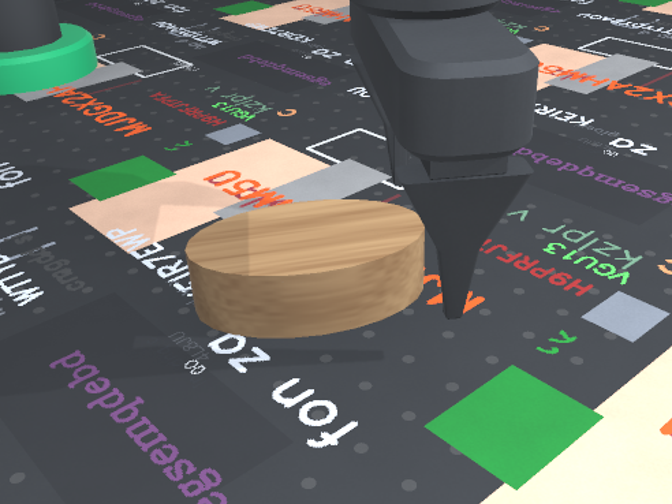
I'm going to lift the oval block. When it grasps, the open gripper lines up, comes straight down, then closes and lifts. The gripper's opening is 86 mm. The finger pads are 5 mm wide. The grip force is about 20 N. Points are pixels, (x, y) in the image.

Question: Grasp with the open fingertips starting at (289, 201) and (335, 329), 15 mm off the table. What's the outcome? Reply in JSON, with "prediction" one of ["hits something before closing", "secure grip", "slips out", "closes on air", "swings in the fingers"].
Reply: {"prediction": "secure grip"}
